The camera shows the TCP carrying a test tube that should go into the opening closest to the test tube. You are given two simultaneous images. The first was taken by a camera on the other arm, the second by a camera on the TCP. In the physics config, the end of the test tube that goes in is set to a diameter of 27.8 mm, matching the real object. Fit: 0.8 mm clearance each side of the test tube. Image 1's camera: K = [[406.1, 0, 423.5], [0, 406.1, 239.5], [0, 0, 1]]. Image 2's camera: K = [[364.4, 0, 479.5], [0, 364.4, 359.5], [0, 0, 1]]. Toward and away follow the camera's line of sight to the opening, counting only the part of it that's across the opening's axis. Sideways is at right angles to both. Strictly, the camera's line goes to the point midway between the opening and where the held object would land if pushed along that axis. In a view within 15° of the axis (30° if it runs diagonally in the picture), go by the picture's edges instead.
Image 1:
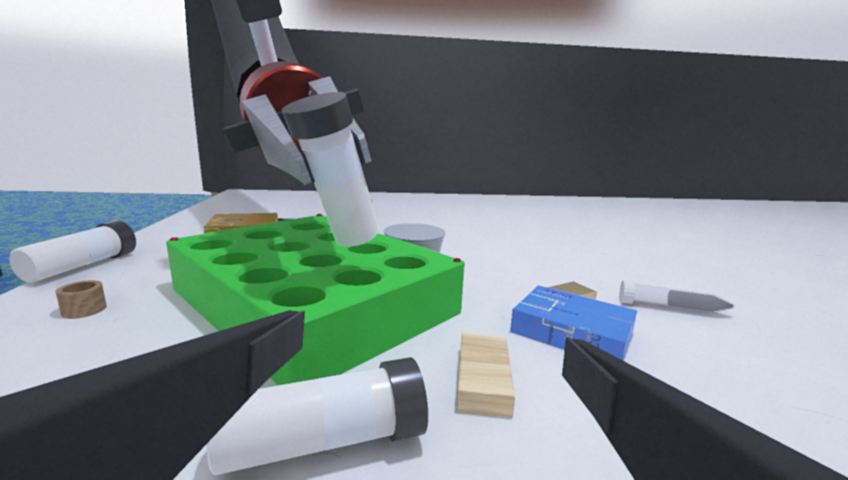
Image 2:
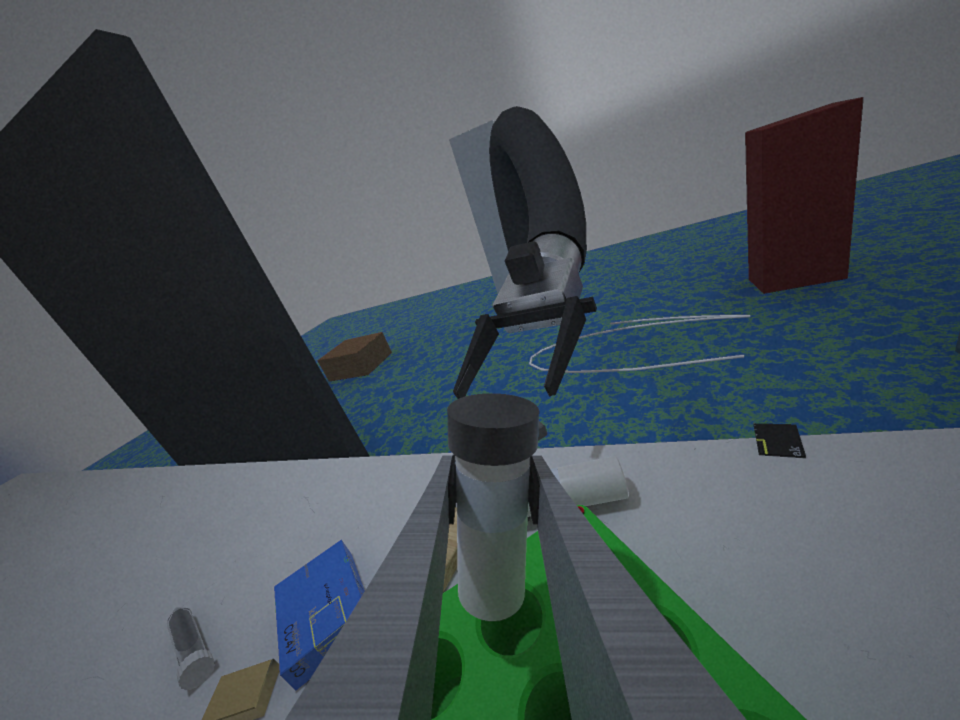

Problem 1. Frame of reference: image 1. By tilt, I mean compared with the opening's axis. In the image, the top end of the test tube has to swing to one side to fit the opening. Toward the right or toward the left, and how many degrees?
Toward the right, 14.9°
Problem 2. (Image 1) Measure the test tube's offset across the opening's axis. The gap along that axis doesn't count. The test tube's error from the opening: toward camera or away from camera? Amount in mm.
Away from camera, 4 mm.
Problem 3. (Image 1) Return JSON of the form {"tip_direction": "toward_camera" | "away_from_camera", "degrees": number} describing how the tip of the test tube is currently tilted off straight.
{"tip_direction": "away_from_camera", "degrees": 14.9}
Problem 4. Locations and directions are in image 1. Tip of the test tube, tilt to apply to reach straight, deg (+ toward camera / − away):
14.9°
